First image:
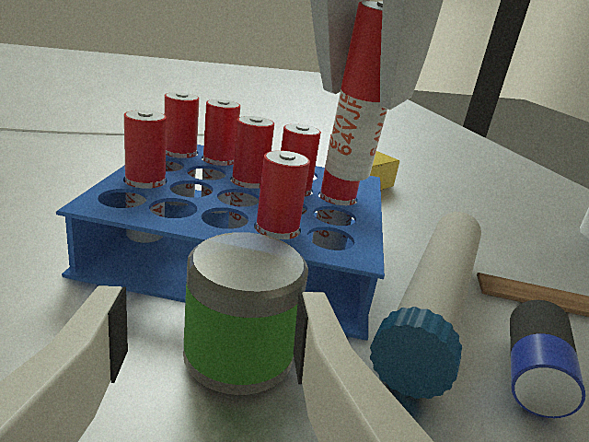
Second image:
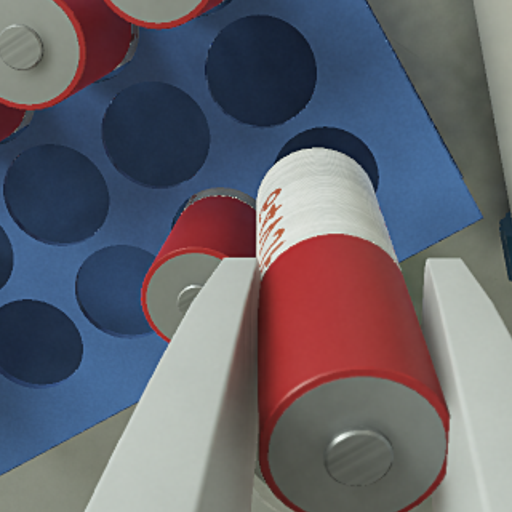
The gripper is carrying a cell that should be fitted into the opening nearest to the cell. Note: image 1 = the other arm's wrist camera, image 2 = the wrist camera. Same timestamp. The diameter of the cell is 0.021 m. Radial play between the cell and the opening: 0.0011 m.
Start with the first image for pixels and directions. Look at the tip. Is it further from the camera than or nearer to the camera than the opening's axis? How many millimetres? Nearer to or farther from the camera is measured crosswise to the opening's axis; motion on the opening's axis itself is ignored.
5 mm further
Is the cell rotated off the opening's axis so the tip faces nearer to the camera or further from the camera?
Further
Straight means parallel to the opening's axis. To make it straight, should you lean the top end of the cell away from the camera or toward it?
away
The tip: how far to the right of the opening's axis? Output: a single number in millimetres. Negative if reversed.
+1
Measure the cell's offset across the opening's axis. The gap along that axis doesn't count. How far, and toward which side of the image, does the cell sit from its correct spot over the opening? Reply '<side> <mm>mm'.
right 1mm
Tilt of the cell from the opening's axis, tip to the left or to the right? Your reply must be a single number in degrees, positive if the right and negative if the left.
-2
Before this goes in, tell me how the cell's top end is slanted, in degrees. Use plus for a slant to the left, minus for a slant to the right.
-2°
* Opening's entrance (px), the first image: (330, 238)
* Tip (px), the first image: (347, 170)
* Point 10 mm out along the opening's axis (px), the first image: (334, 219)
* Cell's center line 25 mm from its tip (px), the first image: (359, 119)
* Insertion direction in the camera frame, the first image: [-0.14, 0.89, 0.44]
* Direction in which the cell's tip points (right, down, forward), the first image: [-0.15, 0.82, 0.55]
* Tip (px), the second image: (316, 204)
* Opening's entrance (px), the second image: (325, 179)
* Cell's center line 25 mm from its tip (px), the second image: (326, 265)
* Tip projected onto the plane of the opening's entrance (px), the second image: (320, 158)
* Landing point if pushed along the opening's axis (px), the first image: (334, 234)
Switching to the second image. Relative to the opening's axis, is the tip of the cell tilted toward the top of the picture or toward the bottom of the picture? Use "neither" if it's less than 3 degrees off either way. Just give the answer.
Up
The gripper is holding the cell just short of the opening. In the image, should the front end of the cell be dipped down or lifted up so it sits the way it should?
down
